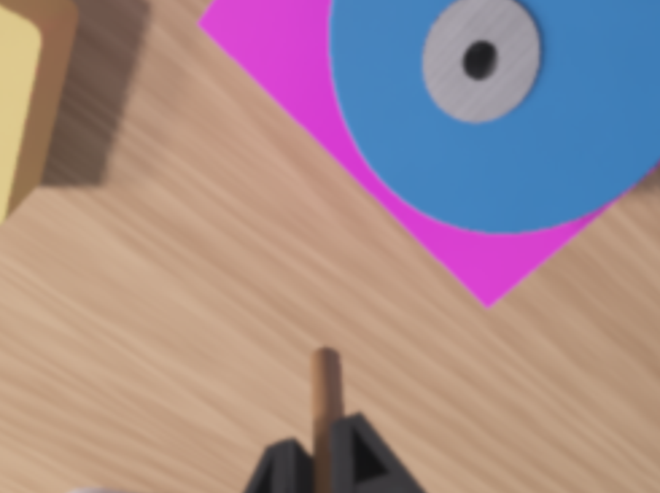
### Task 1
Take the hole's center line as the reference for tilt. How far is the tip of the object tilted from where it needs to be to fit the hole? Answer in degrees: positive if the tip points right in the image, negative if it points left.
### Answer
-7°
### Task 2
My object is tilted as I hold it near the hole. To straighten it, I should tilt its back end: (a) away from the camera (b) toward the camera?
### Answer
b
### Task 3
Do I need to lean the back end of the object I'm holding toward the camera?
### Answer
Yes.
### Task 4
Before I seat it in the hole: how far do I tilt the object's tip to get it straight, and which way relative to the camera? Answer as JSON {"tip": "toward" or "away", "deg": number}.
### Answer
{"tip": "away", "deg": 8}
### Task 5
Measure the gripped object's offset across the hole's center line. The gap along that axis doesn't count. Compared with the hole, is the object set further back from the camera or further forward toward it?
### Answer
Further back
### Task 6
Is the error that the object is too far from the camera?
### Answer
Yes
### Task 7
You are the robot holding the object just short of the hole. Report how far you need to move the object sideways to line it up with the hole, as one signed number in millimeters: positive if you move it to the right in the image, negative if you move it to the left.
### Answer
+23.6 mm
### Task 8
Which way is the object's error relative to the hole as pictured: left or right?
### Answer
Left
